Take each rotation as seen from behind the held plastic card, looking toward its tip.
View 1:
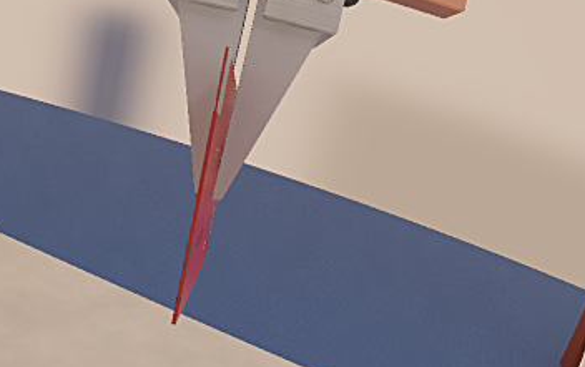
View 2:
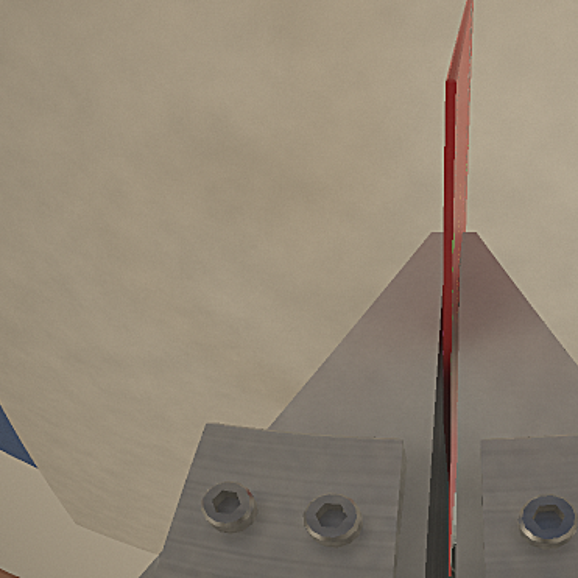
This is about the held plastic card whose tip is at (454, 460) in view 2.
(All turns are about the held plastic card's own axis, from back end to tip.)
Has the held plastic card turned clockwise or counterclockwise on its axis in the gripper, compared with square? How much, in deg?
2° clockwise
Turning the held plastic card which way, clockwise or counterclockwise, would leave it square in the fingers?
Counterclockwise
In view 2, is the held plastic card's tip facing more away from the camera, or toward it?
Away
